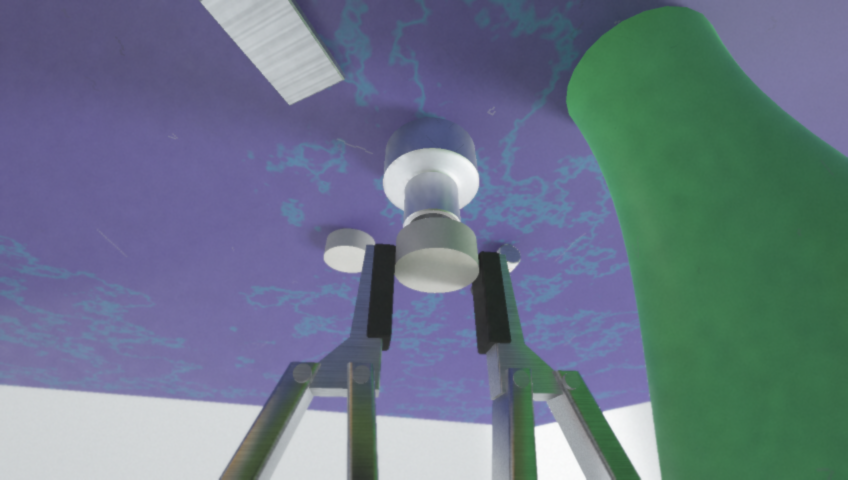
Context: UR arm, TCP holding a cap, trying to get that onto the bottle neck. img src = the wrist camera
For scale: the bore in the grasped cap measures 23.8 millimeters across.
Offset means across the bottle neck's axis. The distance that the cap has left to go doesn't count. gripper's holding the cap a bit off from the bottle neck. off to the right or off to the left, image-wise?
to the right
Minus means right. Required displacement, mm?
1 mm
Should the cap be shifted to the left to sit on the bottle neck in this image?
Yes
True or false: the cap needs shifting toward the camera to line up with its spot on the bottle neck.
False
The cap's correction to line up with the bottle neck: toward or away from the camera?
Away
